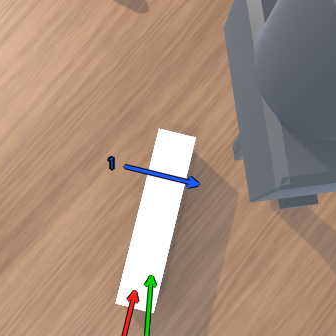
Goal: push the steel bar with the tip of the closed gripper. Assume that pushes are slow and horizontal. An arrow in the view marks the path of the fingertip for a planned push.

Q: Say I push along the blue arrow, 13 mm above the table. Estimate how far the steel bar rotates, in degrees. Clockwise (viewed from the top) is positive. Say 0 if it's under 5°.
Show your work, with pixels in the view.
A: The push goes from [125, 166] to [197, 184].
In the view, it goes mostly right.
The center of mass is at [155, 220].
The push's line passes above the center of mass.
Pushing right, above the center of mass, turns it clockwise.
Answer: 36
